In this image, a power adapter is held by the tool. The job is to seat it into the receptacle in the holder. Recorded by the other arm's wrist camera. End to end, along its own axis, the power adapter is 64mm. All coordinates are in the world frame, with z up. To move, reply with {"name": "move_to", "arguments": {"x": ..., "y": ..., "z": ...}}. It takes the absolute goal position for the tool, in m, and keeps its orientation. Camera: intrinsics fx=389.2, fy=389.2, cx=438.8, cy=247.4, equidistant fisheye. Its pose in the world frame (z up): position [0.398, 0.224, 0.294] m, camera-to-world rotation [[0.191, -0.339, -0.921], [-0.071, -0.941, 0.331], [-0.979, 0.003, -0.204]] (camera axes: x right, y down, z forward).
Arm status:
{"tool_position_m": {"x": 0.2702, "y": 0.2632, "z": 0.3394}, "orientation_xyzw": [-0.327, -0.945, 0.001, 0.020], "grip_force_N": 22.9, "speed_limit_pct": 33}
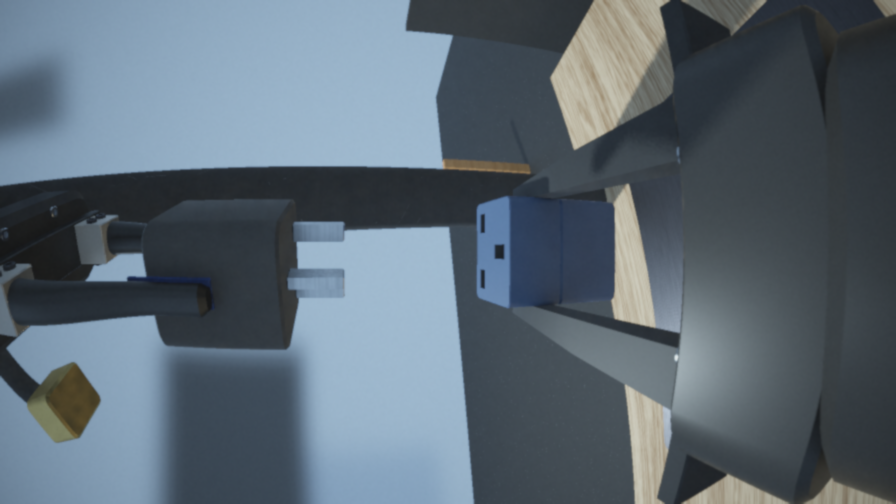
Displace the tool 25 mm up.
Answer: {"name": "move_to", "arguments": {"x": 0.2702, "y": 0.2632, "z": 0.3644}}
